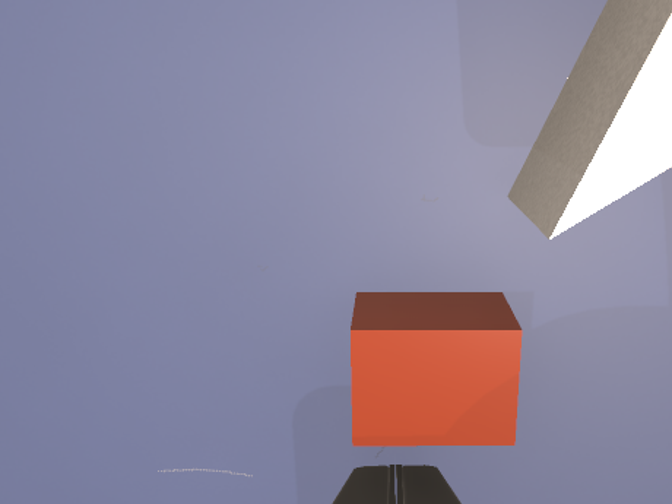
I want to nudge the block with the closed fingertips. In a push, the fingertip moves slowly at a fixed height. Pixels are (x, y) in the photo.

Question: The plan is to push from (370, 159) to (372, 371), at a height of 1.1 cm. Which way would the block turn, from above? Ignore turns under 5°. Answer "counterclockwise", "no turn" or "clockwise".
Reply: counterclockwise
